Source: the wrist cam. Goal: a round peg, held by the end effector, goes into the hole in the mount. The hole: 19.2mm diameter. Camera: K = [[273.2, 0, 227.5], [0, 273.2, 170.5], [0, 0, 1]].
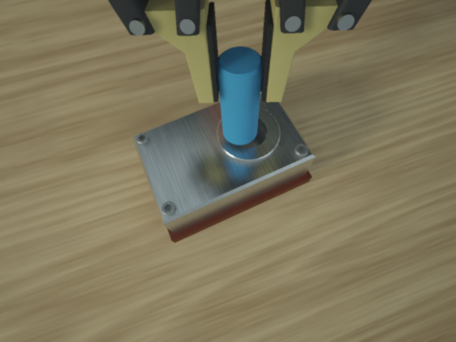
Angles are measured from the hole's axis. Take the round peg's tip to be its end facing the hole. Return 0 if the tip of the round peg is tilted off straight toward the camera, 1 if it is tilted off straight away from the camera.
0
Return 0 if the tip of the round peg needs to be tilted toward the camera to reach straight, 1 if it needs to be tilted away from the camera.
1
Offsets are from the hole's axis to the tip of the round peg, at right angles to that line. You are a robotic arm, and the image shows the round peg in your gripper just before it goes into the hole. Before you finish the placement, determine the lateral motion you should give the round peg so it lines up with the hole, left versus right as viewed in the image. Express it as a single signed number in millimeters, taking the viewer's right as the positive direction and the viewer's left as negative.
+4.3 mm
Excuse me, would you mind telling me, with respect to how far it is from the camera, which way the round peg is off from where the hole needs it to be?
Too near the camera
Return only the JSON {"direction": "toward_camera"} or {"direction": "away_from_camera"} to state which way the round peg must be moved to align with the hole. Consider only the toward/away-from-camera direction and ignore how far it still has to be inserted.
{"direction": "away_from_camera"}
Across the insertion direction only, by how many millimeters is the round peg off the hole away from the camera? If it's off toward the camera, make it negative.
-1.8 mm
